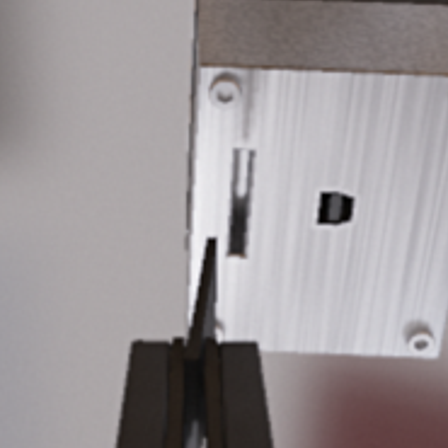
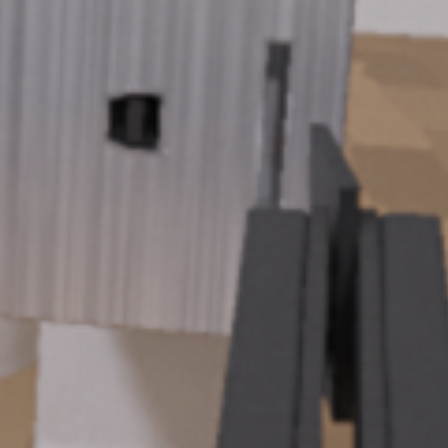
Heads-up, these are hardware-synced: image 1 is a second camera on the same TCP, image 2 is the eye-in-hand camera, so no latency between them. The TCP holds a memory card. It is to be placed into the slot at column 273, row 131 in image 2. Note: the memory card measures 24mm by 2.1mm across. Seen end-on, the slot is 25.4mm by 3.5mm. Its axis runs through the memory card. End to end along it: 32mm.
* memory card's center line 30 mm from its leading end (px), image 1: [192, 412]
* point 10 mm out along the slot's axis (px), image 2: [270, 146]
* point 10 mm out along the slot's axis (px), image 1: [242, 230]

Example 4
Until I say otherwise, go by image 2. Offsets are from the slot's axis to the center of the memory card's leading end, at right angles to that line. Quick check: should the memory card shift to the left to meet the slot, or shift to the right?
It should shift to the left.

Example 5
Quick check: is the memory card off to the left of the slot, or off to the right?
It's off to the right.

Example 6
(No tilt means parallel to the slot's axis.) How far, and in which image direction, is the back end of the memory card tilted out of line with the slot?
6° to the right

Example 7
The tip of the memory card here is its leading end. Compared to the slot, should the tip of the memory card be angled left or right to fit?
Right.
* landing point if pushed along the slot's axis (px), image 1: [210, 190]
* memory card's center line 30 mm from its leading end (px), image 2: [344, 300]

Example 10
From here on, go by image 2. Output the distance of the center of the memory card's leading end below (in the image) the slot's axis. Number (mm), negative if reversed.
3.6
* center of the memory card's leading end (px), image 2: [315, 223]
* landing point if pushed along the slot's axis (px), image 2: [317, 157]
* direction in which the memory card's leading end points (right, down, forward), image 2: [-0.02, -0.16, 0.99]
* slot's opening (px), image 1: [240, 205]
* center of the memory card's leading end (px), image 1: [211, 292]
